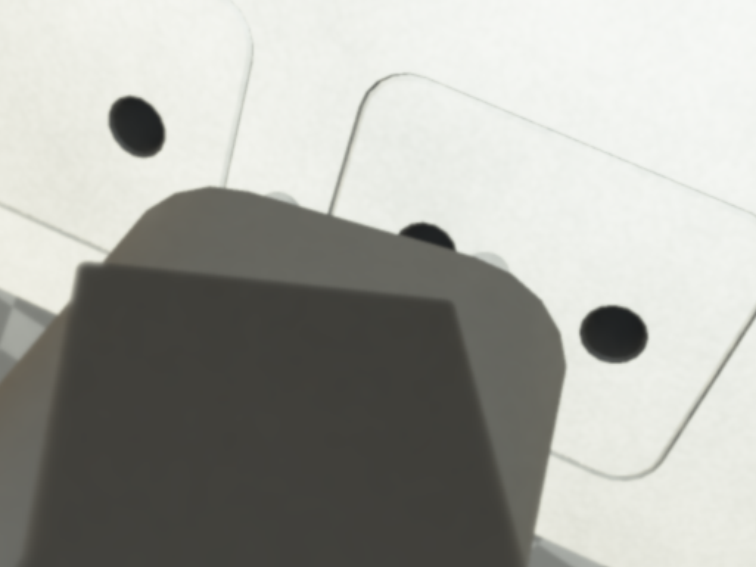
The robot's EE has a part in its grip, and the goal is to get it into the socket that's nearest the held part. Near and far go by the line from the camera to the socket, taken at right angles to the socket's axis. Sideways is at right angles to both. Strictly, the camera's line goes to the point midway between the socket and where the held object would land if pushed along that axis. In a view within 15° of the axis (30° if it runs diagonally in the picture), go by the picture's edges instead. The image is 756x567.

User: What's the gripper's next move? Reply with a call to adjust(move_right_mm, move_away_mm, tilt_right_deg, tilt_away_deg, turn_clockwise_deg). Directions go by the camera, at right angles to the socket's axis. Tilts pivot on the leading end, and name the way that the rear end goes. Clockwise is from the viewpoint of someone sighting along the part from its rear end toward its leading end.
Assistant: adjust(13.0, 1.6, -5, 5, 5)

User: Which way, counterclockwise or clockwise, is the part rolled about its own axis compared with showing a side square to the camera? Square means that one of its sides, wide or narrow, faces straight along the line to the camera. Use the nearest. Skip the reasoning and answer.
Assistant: Counterclockwise
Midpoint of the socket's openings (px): x=518, y=293
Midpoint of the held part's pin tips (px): x=382, y=241
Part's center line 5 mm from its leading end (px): x=370, y=267
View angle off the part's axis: 28°
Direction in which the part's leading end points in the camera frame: [0.28, -0.62, 0.74]
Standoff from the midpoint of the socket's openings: 6.5 mm
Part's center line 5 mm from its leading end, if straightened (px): x=363, y=269
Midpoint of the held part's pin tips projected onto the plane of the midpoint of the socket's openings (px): x=405, y=208
